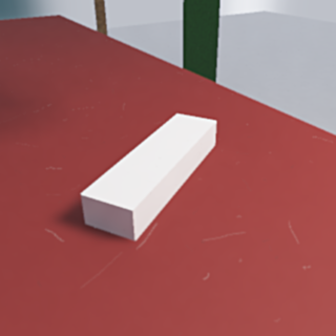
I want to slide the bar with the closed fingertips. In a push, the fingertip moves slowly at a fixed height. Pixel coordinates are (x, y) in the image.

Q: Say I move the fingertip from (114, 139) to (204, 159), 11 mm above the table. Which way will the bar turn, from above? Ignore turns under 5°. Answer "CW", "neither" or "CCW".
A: CW
